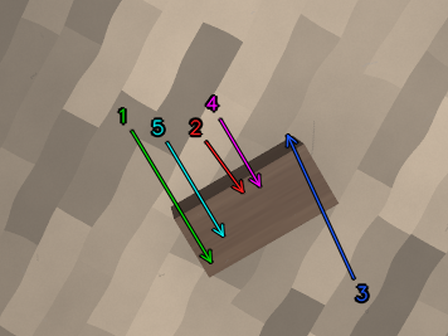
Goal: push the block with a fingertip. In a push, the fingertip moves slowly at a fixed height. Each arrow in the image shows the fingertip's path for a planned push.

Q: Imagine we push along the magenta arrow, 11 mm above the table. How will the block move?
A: It slides, and turns clockwise by about 20° (seen from above).
